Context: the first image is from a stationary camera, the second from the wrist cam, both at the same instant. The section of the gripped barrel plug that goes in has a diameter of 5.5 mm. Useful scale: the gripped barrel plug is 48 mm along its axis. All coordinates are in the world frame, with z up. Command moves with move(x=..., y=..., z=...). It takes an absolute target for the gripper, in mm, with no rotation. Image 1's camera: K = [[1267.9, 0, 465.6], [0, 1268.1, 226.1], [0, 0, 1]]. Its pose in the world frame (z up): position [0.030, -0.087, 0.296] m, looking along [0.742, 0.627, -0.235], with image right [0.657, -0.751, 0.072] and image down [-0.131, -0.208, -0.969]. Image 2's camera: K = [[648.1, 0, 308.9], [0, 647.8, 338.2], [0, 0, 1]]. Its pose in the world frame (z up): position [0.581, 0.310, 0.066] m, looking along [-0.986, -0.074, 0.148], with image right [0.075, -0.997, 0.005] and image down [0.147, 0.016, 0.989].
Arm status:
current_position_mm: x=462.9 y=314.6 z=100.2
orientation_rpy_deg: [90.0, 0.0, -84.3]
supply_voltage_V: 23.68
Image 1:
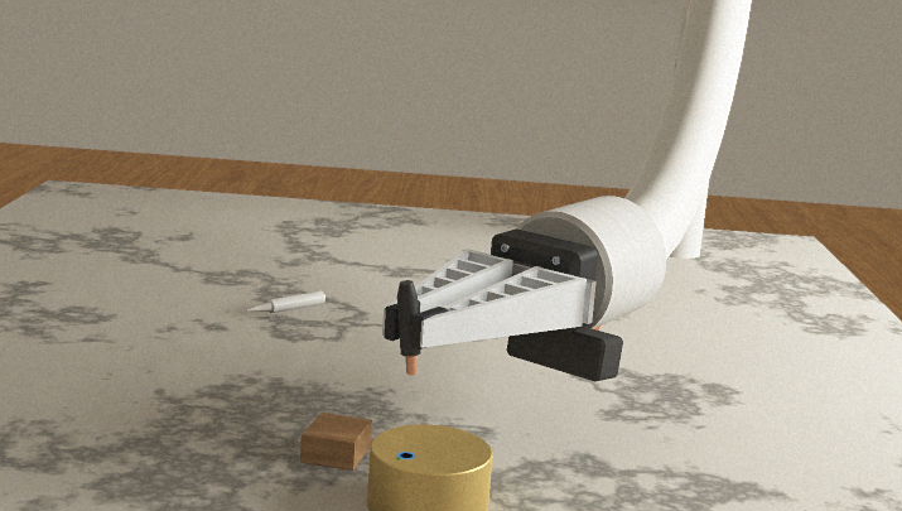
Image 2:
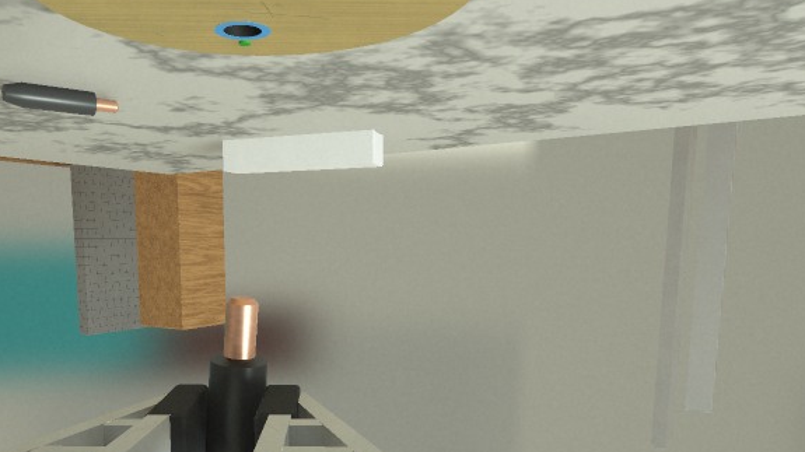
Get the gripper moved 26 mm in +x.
move(x=488.9, y=314.6, z=100.2)
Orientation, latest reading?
[90.0, 0.0, -84.3]
